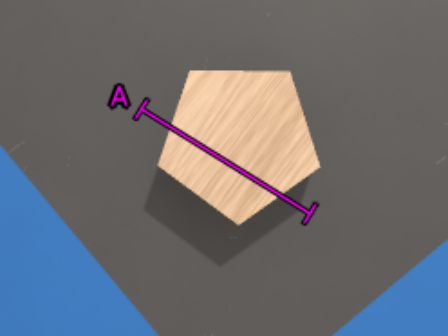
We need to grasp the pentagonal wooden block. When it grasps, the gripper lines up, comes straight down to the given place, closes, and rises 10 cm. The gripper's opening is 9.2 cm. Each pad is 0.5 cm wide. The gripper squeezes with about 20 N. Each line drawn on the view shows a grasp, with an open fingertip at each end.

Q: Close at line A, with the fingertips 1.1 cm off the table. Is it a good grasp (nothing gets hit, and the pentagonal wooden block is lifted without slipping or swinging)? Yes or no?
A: Yes
